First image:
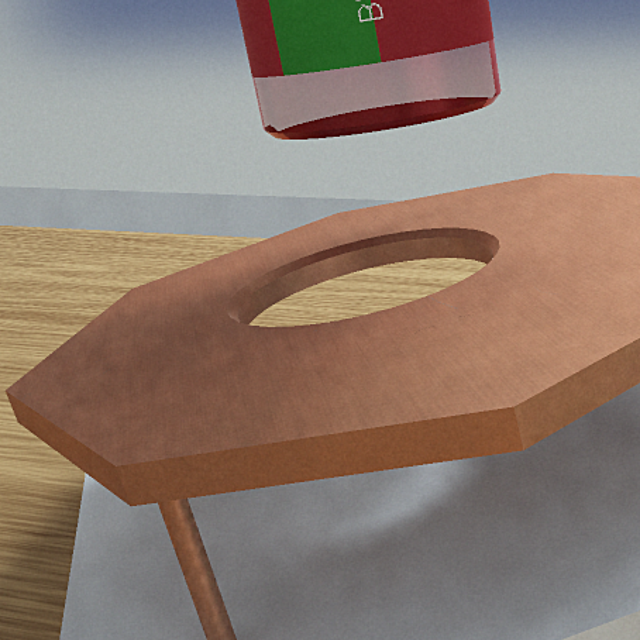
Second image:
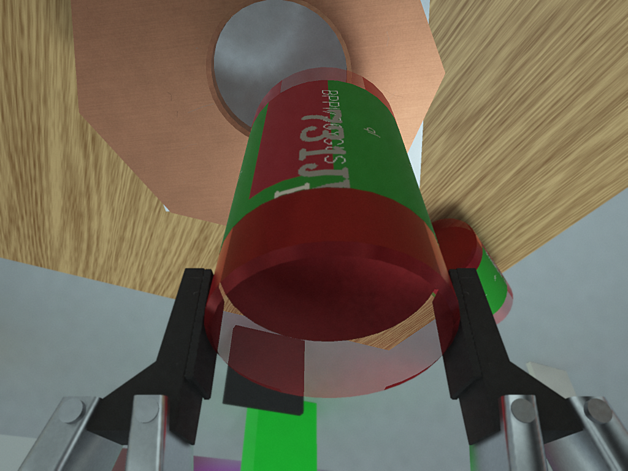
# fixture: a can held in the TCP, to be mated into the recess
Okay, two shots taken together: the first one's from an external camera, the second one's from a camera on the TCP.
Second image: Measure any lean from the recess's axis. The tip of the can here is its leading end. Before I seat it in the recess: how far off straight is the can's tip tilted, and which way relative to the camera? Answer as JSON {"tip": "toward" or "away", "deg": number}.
{"tip": "toward", "deg": 4}
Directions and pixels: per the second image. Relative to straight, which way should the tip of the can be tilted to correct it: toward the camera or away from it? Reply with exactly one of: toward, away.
away
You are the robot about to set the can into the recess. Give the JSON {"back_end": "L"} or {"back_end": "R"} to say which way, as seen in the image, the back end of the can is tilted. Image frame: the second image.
{"back_end": "R"}
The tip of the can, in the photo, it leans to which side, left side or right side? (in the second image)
left
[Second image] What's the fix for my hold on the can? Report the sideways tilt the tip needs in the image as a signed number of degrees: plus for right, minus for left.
2°
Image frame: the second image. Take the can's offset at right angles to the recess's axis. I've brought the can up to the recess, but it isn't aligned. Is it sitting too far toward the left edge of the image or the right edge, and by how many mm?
The right edge, 23 mm
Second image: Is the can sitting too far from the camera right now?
Yes
